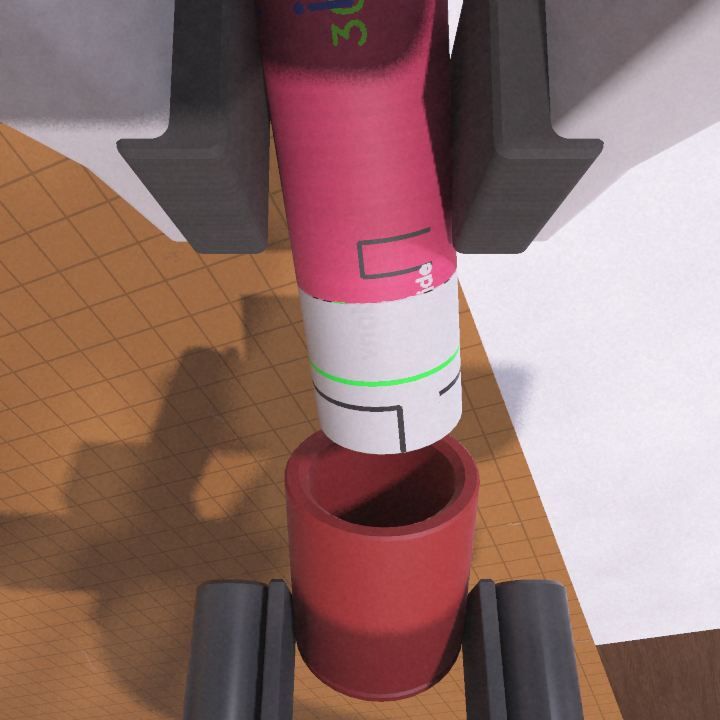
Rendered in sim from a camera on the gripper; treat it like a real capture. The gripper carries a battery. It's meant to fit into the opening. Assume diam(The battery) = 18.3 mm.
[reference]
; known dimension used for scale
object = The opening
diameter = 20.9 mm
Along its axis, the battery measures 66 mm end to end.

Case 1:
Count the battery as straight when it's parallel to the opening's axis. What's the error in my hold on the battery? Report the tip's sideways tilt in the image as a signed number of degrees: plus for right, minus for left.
6°
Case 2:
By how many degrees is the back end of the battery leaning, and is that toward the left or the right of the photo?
6°, toward the left.
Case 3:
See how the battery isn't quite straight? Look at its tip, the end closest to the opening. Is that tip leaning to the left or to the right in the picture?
Right
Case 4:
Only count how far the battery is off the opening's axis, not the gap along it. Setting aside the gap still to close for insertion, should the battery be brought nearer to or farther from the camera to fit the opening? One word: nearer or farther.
farther
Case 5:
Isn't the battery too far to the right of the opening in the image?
Yes
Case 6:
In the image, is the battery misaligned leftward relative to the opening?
No
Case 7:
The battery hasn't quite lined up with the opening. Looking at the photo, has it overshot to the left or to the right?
It has overshot to the right.
